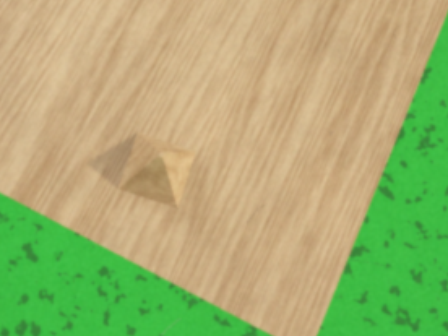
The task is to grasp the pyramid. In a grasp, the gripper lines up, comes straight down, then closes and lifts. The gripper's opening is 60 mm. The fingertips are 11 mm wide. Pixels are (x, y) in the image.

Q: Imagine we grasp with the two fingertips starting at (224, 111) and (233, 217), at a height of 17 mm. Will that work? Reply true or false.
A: false
